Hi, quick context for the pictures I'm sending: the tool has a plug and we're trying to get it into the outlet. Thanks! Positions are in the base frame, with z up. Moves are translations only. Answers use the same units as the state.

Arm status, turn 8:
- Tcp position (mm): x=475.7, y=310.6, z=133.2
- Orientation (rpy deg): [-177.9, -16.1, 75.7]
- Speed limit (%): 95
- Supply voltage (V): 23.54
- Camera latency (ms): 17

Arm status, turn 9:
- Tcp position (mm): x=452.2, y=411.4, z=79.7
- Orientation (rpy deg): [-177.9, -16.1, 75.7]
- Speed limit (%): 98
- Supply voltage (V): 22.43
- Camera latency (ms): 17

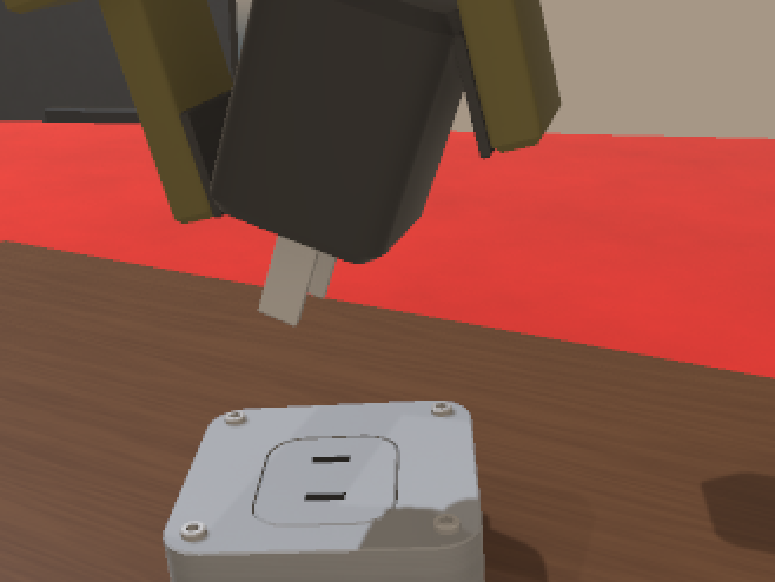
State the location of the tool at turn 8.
x=475.7, y=310.6, z=133.2
